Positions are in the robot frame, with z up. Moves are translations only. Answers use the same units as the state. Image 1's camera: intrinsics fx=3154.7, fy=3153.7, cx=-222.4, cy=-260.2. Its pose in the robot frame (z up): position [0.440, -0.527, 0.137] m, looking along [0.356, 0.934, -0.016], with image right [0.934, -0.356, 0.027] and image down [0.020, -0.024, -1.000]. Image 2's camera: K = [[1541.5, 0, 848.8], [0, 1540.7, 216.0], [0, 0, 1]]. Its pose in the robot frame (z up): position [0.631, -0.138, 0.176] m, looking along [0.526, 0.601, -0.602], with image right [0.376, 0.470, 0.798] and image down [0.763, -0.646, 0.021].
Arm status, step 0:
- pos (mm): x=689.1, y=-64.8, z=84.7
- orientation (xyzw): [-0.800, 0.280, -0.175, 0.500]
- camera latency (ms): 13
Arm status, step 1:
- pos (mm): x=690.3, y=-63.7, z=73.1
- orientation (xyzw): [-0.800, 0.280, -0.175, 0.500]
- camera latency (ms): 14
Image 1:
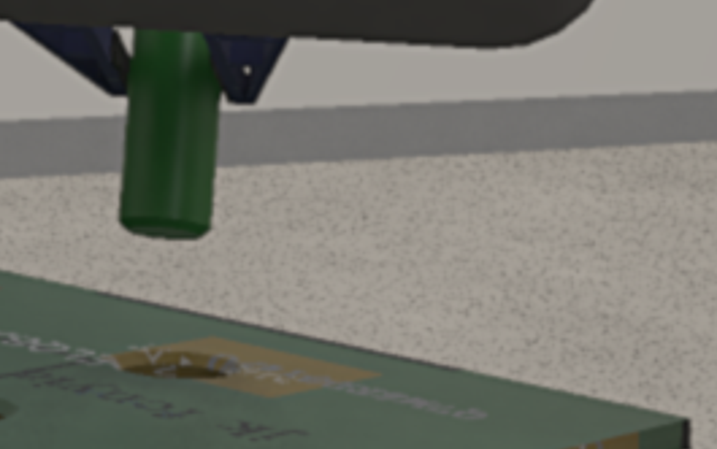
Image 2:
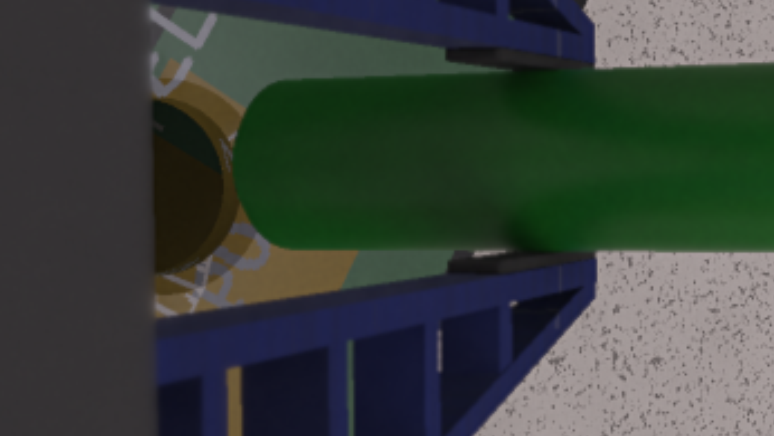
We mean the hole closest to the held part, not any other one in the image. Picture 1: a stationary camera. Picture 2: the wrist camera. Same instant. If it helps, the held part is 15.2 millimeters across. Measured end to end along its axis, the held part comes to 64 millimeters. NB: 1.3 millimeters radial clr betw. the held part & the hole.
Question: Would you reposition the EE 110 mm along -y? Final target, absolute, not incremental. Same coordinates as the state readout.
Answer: x=690.3, y=-173.7, z=73.1
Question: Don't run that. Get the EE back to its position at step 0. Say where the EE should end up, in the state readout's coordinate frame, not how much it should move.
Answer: x=689.1, y=-64.8, z=84.7
